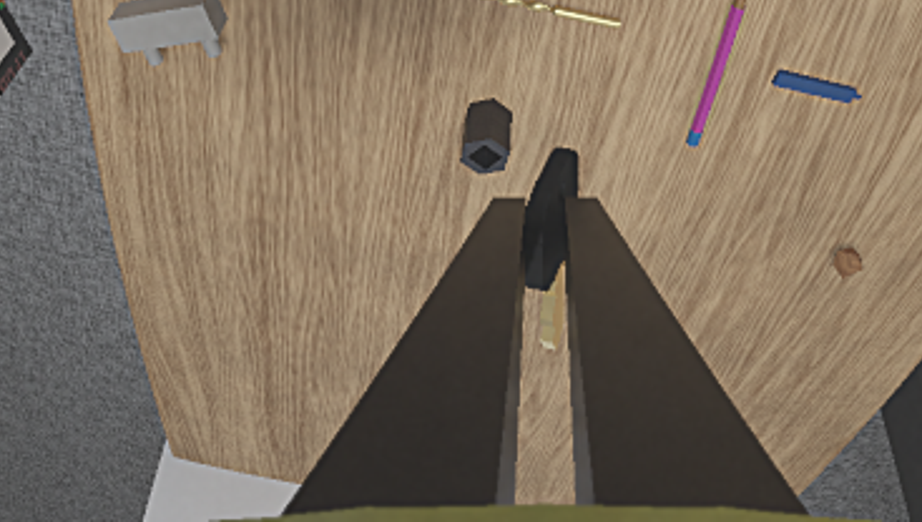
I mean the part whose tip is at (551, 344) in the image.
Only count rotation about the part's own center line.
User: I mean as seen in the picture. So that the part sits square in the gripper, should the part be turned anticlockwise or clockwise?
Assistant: anticlockwise
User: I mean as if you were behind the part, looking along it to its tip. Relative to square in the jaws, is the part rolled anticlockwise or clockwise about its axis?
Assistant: clockwise
